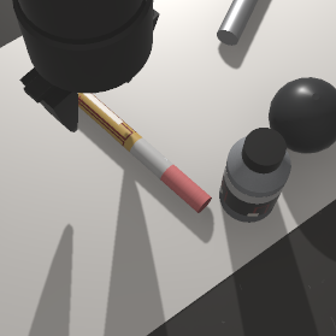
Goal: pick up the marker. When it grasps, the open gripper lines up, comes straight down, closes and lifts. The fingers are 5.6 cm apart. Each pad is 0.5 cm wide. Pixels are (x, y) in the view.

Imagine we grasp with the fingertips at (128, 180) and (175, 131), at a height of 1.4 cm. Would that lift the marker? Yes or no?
No
